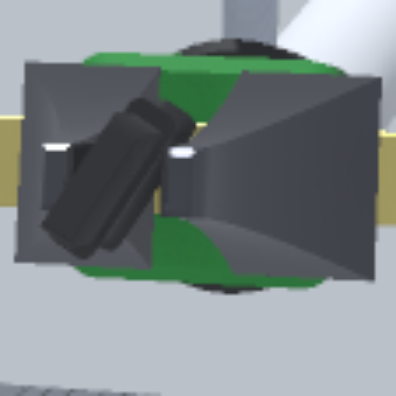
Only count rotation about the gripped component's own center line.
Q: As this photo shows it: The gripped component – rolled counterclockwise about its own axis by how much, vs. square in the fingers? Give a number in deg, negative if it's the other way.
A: -31.1

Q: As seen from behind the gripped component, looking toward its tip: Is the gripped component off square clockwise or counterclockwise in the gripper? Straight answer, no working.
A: Counterclockwise
